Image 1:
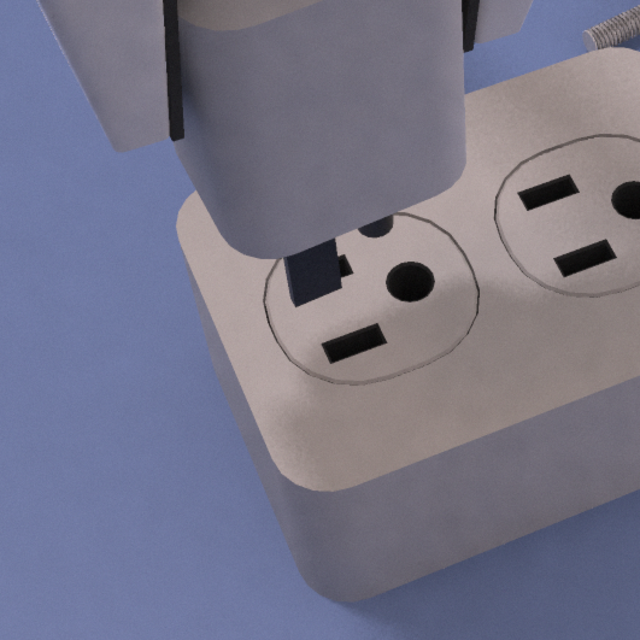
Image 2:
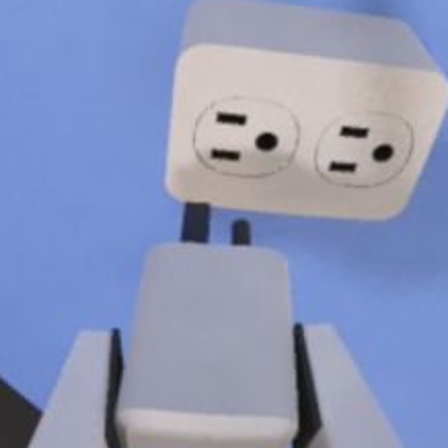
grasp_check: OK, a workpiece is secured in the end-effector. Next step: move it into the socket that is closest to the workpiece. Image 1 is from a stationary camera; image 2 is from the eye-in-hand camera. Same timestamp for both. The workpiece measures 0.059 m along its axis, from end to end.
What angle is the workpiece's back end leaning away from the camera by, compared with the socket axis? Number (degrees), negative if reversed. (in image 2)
-1
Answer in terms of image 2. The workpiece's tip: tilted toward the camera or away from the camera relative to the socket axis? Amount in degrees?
away, 1°
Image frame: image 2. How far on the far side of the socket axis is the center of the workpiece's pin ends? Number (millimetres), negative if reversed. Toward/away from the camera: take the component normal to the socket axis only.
7
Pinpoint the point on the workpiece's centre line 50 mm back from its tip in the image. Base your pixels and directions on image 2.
(206, 408)
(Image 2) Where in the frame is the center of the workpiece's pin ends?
(217, 223)
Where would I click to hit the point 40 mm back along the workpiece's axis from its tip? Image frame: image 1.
(302, 25)
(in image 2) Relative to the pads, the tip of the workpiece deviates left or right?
right
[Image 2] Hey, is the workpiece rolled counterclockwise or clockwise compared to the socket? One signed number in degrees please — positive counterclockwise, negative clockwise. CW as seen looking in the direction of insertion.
4
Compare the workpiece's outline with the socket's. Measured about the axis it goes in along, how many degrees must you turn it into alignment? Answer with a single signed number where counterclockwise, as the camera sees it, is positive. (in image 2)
-4 degrees
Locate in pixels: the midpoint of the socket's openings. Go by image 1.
(371, 295)
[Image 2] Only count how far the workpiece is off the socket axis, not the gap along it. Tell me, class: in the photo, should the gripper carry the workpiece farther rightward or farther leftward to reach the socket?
It should carry it farther rightward.
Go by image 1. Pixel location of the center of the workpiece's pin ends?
(332, 242)
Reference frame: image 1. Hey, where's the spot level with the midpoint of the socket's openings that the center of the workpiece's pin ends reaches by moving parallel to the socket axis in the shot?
(349, 352)
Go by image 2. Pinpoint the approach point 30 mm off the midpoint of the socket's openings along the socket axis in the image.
(247, 214)
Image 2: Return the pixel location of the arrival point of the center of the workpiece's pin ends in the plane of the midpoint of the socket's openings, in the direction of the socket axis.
(220, 157)
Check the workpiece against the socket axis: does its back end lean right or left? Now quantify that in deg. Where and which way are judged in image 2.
right, 1°
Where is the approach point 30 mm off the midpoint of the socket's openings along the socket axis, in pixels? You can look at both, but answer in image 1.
(356, 166)
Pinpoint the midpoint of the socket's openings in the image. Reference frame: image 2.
(246, 139)
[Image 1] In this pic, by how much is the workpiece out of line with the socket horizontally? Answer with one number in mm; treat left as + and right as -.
+4 mm
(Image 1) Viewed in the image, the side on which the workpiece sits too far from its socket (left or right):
Left
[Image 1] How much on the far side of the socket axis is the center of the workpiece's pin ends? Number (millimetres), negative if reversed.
-9
